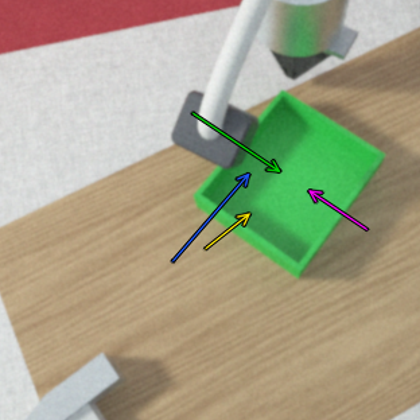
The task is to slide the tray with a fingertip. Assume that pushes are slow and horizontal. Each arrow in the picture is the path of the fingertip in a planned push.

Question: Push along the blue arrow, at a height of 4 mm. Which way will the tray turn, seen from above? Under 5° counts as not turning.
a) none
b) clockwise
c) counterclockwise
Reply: b
